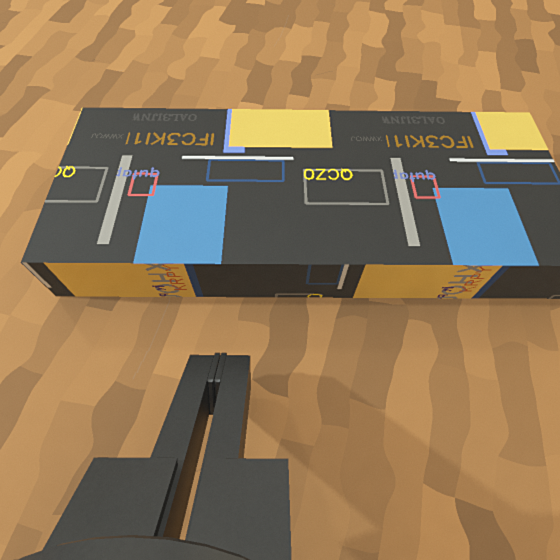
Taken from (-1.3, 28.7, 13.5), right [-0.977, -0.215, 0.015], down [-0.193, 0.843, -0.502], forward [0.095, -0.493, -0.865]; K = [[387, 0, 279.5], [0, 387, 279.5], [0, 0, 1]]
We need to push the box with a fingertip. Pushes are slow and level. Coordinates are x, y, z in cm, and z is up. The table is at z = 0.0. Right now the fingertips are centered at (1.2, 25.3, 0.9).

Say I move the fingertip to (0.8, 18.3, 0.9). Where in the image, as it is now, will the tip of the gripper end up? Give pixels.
(279, 212)

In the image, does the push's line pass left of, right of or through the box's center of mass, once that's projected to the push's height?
Left of it

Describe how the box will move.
It slides, and turns clockwise by about 10° (seen from above).
